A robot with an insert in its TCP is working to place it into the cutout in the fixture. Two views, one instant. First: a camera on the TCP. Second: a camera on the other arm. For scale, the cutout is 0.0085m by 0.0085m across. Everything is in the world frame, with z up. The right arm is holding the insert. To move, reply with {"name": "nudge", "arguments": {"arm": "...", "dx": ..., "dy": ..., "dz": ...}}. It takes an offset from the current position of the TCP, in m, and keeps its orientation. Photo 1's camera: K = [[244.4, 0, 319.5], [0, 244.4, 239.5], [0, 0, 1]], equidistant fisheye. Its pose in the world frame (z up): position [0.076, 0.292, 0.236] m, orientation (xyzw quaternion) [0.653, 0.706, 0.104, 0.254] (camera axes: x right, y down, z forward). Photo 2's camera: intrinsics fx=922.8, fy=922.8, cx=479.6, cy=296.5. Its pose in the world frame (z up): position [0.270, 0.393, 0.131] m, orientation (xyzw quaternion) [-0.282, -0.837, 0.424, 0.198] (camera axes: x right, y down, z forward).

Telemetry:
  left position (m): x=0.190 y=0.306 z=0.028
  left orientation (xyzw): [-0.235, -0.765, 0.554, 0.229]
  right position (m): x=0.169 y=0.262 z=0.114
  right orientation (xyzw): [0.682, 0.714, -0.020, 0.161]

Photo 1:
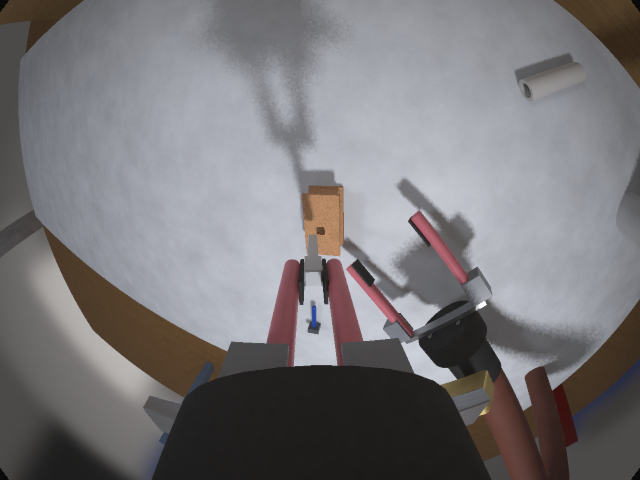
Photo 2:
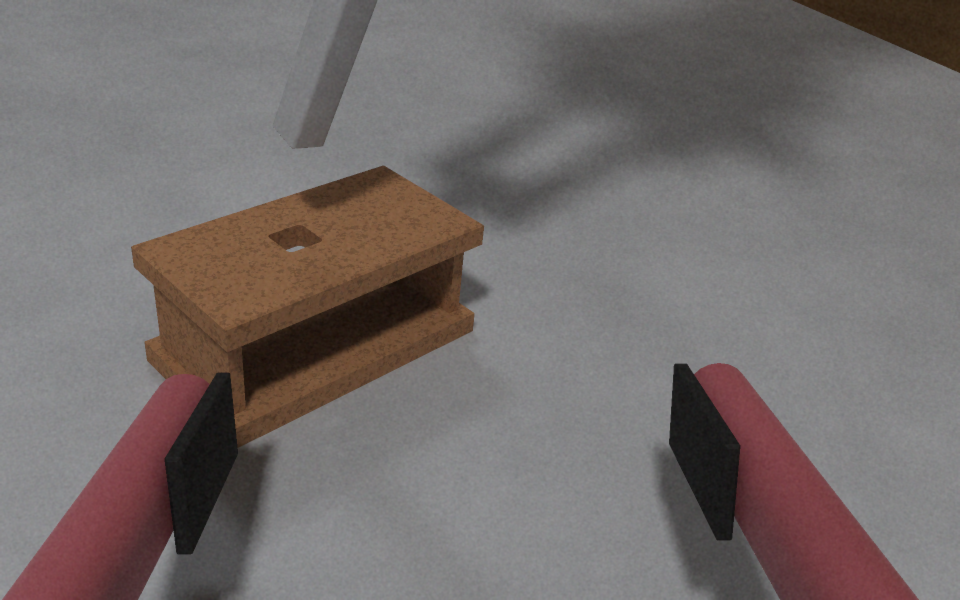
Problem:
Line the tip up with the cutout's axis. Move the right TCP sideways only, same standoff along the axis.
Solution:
{"name": "nudge", "arguments": {"arm": "right", "dx": 0.002, "dy": 0.002, "dz": 0.000}}
